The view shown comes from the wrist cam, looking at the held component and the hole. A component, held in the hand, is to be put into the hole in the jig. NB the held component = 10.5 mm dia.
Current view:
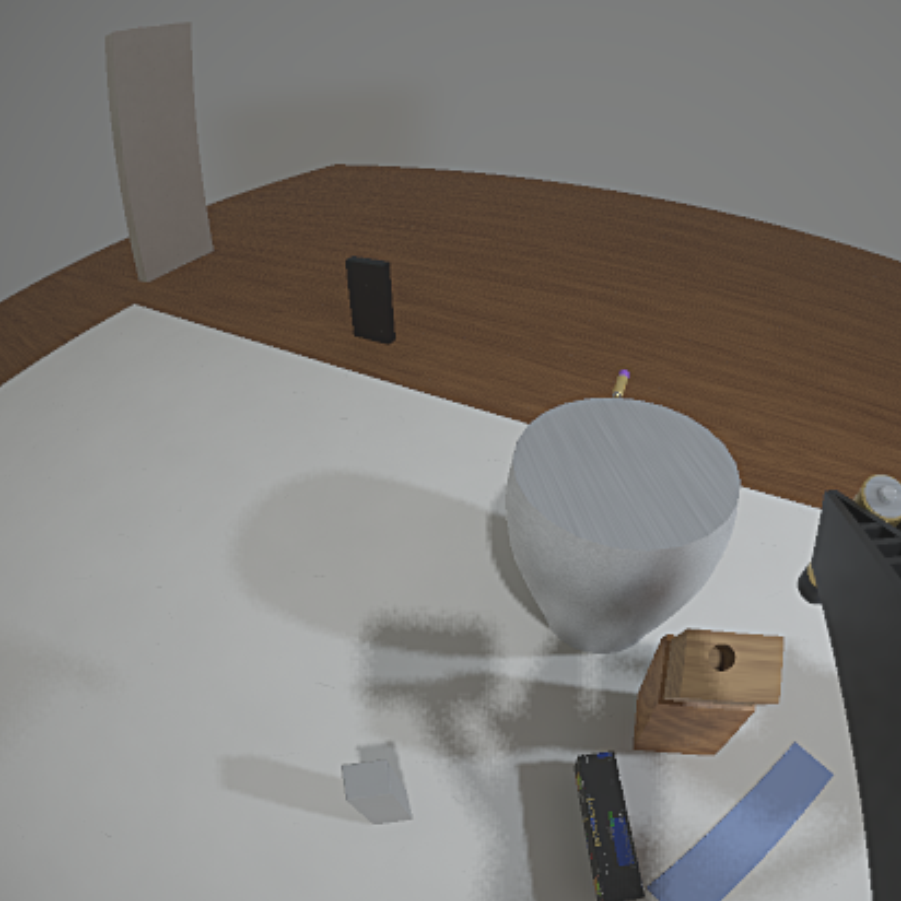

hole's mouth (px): (722, 657)
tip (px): (815, 586)
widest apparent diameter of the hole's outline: 28 px
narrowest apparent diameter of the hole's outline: 27 px
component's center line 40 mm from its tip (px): (878, 506)
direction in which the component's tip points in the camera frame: [0.08, 0.64, 0.77]
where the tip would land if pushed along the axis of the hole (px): (719, 638)
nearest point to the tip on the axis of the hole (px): (821, 617)
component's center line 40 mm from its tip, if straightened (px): (899, 534)
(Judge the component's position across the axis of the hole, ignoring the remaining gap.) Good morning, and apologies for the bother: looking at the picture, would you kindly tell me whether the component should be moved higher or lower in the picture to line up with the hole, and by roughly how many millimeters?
Lower, by 7.8 mm
